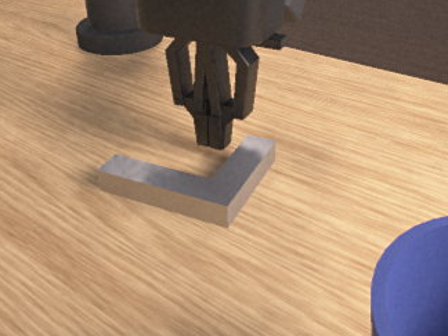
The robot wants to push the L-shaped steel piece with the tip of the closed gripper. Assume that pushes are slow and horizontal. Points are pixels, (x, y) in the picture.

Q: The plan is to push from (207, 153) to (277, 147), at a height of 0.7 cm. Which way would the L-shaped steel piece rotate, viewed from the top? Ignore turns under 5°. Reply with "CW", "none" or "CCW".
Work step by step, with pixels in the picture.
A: In the picture, it goes mostly right.
The center of mass is at (198, 180).
The push's line passes above the center of mass.
Pushing right, above the center of mass, turns it clockwise.
Answer: CW
